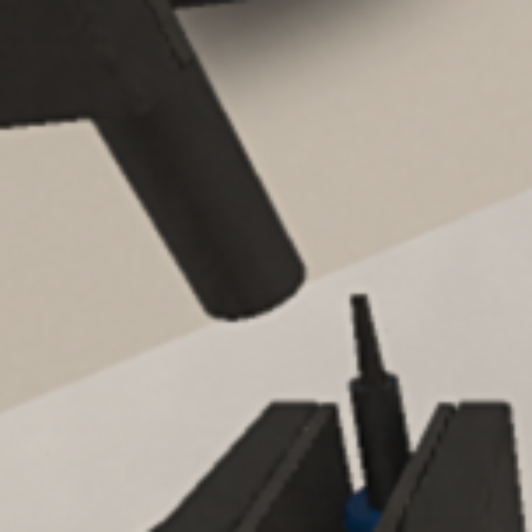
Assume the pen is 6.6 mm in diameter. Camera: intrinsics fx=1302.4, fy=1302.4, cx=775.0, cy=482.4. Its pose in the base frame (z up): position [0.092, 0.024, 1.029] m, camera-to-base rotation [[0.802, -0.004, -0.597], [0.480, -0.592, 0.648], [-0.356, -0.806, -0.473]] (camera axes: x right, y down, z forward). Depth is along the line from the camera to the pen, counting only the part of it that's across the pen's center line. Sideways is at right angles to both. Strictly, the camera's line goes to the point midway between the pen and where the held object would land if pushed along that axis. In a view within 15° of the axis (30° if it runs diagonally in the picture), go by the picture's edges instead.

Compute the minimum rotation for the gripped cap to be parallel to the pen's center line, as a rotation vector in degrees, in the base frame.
[-16, 3, 5]

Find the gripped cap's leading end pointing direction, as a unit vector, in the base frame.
[-0.26, 0.10, -0.96]

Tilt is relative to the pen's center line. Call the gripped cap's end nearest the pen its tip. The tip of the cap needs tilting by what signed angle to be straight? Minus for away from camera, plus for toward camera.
+9°

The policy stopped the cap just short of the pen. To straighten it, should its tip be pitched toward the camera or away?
Its tip should be pitched toward the camera.

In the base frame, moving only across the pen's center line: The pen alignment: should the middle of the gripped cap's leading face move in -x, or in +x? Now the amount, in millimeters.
-x, 6.1 mm

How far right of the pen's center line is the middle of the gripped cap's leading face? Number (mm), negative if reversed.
-10.2

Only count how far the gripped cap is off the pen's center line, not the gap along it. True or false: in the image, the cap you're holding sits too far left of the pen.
True

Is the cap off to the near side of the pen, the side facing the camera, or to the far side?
near

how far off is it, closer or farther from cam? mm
closer, 15.6 mm

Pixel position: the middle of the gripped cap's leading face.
(256, 290)

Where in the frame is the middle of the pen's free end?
(358, 296)

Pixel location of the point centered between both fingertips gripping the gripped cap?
(112, 43)

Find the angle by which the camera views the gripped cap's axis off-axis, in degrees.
62°

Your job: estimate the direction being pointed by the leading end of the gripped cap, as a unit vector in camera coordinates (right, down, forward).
[0.18, 0.71, 0.68]

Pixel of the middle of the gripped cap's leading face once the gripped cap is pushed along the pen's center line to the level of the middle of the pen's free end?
(272, 362)

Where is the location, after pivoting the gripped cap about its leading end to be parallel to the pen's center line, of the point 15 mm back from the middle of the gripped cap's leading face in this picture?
(224, 142)

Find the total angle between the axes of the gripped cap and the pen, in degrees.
17°
